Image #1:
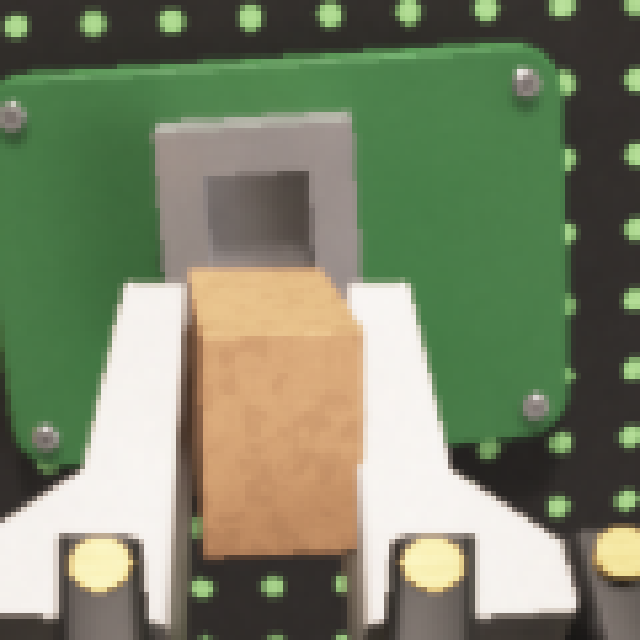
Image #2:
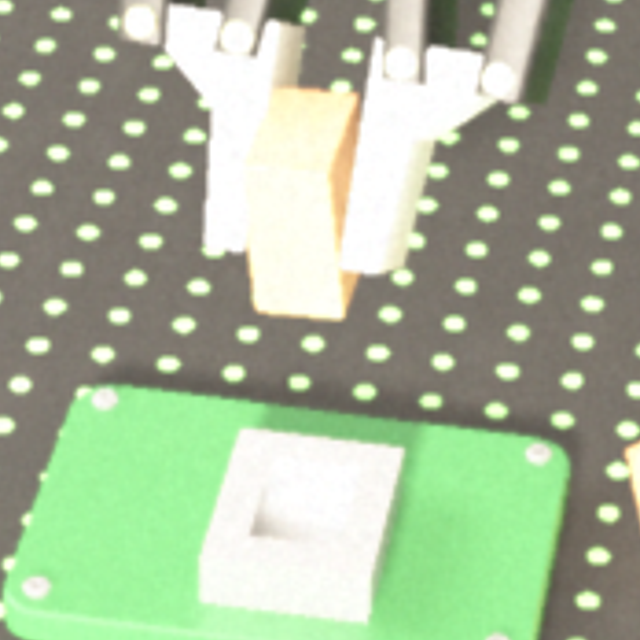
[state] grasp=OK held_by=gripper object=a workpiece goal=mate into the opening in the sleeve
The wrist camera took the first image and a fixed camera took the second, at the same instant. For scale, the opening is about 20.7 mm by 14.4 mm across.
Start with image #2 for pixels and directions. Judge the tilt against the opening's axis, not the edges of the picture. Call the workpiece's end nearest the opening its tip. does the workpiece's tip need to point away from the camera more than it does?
no
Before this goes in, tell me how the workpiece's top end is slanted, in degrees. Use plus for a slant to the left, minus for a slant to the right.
+6°
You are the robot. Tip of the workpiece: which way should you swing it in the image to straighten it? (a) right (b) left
b
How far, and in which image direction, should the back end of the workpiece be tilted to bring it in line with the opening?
6° to the right
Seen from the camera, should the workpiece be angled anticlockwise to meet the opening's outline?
Yes
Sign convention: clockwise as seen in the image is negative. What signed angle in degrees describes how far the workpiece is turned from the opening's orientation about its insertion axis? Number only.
-4
